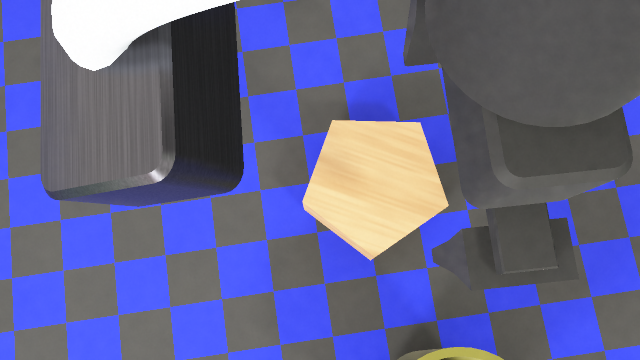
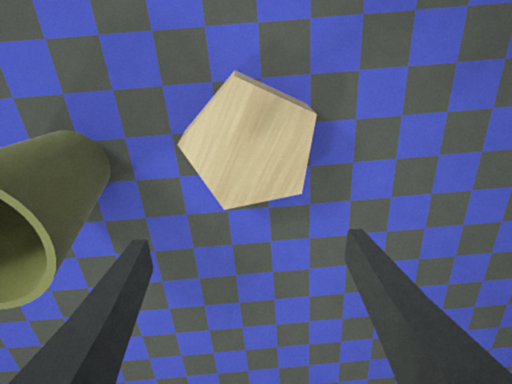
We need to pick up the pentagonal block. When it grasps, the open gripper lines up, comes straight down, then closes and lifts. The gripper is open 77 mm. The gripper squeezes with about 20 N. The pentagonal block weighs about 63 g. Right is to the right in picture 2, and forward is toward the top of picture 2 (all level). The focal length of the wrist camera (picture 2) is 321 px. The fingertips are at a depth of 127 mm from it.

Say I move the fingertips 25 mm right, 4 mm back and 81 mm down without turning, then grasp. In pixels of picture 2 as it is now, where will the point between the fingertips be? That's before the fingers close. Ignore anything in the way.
(285, 175)

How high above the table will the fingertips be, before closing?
10 mm

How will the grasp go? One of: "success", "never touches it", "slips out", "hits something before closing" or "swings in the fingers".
hits something before closing
